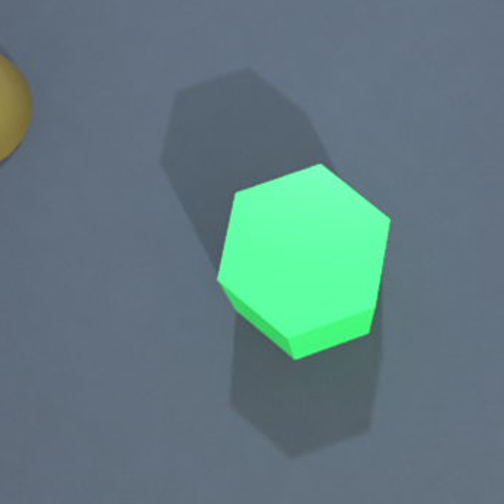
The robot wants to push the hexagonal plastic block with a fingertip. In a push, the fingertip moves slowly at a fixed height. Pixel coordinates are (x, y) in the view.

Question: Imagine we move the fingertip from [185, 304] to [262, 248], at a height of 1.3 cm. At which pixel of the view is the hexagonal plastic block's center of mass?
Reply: [307, 268]

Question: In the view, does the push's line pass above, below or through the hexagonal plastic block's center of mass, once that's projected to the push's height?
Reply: Above it

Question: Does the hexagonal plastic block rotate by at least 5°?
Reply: Yes.
